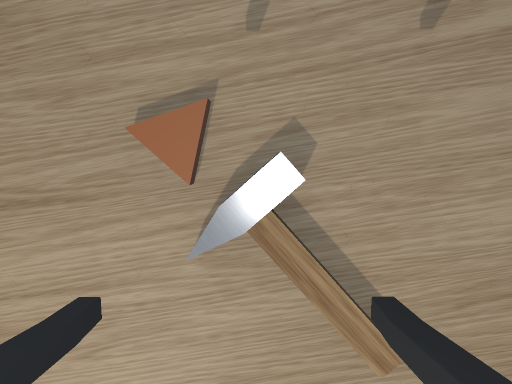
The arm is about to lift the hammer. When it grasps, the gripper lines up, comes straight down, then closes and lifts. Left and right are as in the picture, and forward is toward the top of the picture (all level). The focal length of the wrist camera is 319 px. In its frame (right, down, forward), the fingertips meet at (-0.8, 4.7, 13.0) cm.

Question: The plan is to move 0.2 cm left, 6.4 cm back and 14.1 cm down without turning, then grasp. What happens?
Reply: A finger hits the hammer on the way in.

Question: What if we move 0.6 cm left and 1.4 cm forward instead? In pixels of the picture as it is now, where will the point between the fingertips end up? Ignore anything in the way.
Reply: (221, 275)

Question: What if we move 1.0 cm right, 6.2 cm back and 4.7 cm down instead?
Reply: (259, 372)

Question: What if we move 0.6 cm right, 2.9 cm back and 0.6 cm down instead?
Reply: (251, 364)

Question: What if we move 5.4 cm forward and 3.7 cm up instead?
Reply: (224, 184)

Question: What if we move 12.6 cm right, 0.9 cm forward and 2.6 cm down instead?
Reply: (501, 265)

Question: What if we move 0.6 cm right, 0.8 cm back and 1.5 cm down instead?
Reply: (251, 309)

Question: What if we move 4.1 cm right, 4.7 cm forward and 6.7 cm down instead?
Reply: (311, 179)

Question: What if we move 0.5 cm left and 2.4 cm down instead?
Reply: (229, 284)
